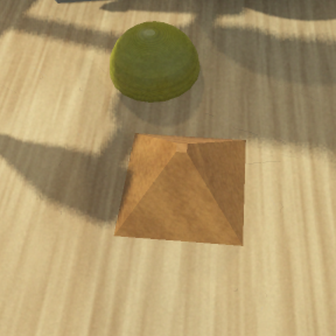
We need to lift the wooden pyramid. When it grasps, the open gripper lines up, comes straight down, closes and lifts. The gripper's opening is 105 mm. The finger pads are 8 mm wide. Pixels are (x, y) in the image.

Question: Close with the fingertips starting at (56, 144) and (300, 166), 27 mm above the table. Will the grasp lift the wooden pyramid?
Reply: No
